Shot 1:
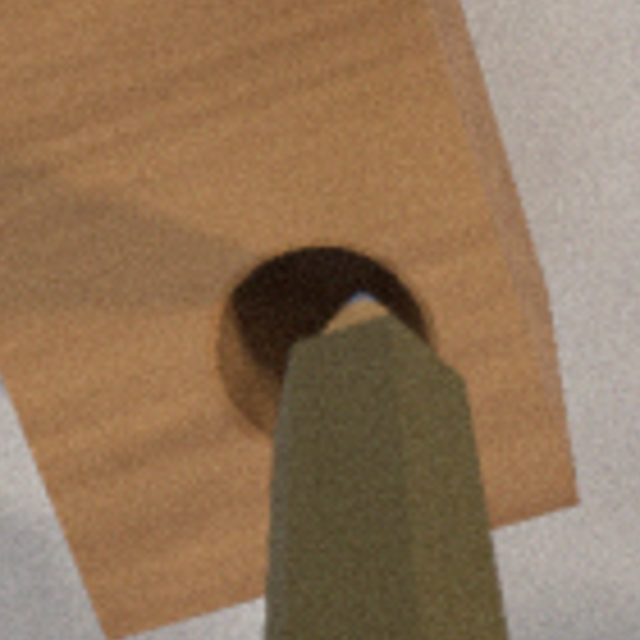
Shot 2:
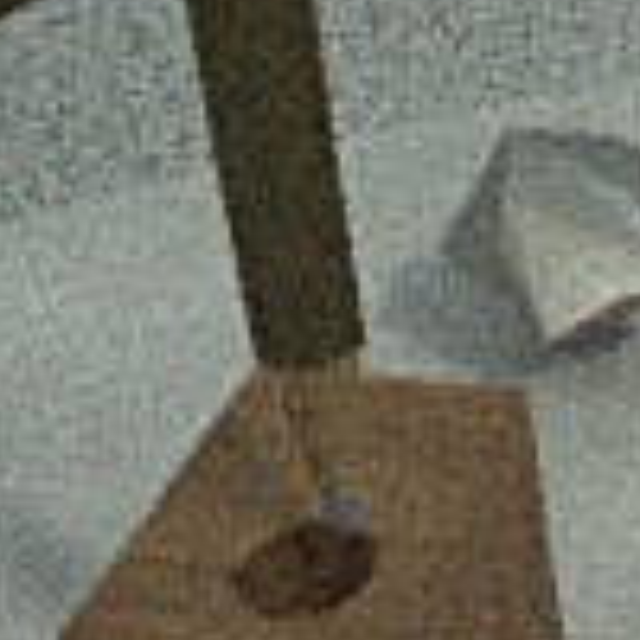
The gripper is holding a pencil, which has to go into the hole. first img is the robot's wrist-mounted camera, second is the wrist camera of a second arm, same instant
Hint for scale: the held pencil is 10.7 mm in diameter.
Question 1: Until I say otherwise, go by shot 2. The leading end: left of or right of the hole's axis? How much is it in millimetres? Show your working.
Leading end at [345, 531], hole at [302, 564]
Gap along the axis ≈ 2.1 mm
Pushed straight in, it lands at [349, 548]
Its miss has a component of 49.5 px right
Scale that way ≈ 10.88 px/mm
Offset = 49.5 / 10.88 = 4.5 mm
So: 4.5 mm right
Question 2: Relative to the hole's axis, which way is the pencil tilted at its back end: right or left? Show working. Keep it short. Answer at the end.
Leading end at [345, 531]
30 mm back along its center line: [291, 244]
If it were straight, that would be at [275, 246]
The difference has a component of 16.4 px right
At about 12.53 px/mm, that's 16.4 / 12.53 = 1.3 mm
Its back end leans asin(1.3 / 30) = 2° that way, so its leading end points left
So: Right
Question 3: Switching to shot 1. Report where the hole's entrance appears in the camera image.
[322, 353]
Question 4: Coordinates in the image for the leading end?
[362, 302]
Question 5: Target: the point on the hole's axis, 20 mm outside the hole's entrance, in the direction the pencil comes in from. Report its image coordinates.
[310, 466]
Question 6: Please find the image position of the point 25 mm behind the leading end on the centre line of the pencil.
[369, 431]
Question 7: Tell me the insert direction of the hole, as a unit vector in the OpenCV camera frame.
[0.00, -0.43, 0.90]
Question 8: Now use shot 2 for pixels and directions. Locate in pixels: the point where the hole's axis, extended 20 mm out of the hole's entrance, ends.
[253, 386]
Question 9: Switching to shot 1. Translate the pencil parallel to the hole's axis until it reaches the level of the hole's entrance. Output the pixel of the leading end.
[363, 292]
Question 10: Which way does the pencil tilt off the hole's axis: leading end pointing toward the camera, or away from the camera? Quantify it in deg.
2° away
